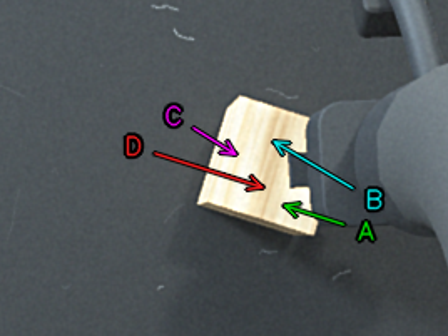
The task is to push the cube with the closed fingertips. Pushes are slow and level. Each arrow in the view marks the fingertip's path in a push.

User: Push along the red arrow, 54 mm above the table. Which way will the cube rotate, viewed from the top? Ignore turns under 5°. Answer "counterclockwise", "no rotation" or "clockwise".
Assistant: counterclockwise
